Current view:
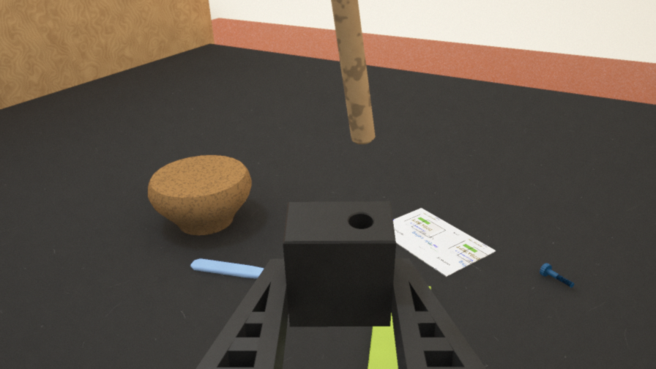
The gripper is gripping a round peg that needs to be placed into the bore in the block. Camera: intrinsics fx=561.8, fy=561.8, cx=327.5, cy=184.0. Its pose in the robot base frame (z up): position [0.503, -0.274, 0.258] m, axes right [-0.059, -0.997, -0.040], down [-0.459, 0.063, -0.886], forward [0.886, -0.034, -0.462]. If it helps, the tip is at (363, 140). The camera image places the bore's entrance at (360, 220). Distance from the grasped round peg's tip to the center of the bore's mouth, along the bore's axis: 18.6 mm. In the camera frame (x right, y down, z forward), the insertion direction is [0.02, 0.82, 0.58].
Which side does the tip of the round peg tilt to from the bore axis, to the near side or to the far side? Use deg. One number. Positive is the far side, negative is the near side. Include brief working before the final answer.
If it were straight, the round peg would be seen about 59° from end-on
It's seen about 66° from end-on
Its back end leans 66 - 59 = 7° to the far side, so its tip points to the near side
So: -7
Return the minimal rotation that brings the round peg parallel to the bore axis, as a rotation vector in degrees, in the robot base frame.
[7, -8, 1]
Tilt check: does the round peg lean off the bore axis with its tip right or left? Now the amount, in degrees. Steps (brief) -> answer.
Tip at (363, 140)
20 mm back along its center line: (348, 31)
If it were straight, that would be at (366, 34)
The difference has a component of 17.6 px left
At about 6.11 px/mm, that's 17.6 / 6.11 = 2.9 mm
Its back end leans asin(2.9 / 20) = 8° that way, so its tip points right
So: 8° right
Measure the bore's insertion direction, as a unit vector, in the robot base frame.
[0.14, 0.01, -0.99]
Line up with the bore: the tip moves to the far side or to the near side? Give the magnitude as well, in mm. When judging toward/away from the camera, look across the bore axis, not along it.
0.1 mm to the near side
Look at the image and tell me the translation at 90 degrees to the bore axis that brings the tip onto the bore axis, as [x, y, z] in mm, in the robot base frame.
[-0.1, 0.2, 0.0]
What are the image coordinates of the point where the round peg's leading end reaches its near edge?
(363, 144)
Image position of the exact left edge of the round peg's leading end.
(355, 141)
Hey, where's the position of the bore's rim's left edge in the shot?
(348, 220)
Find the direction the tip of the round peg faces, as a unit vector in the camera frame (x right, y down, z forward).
[0.15, 0.87, 0.46]
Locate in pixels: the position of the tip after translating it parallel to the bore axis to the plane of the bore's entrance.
(361, 220)
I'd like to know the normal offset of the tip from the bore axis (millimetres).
0.2
